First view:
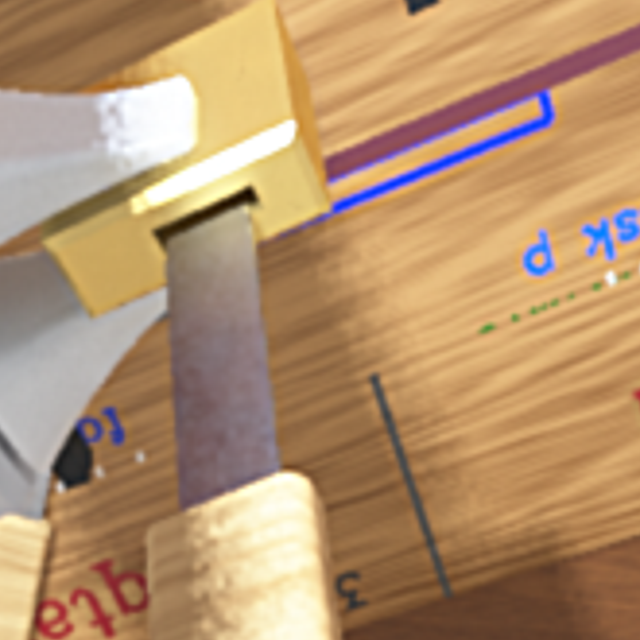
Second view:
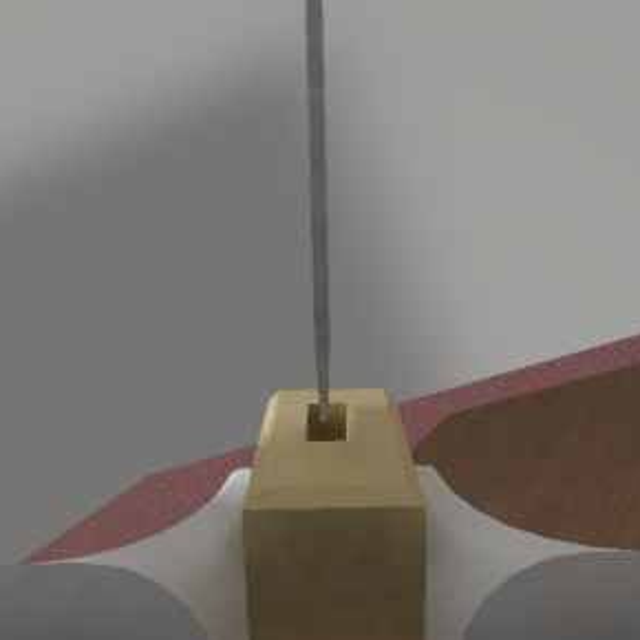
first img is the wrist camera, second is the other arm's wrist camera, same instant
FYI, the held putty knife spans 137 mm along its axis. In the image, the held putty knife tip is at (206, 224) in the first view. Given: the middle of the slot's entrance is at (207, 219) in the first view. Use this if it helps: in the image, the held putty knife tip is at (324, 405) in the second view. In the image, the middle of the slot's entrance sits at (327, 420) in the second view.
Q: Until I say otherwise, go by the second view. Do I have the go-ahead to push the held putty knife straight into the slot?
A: Yes. It's lined up and straight, so guide it straight in.
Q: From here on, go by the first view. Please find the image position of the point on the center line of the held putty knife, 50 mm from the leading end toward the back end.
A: (227, 453)
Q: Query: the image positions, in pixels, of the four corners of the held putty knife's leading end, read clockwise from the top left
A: (166, 240), (245, 203), (247, 208), (168, 244)
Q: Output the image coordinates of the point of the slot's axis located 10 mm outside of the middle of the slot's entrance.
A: (211, 259)
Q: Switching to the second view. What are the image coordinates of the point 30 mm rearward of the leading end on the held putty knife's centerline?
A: (316, 93)
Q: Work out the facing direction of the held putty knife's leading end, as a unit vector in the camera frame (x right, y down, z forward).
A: [0.02, 0.94, 0.35]
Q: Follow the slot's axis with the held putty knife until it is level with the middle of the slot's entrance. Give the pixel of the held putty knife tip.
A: (324, 420)
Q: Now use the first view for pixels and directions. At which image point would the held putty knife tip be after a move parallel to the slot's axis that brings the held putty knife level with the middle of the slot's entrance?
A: (206, 218)
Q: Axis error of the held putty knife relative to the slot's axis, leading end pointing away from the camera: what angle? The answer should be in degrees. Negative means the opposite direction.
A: -0.1
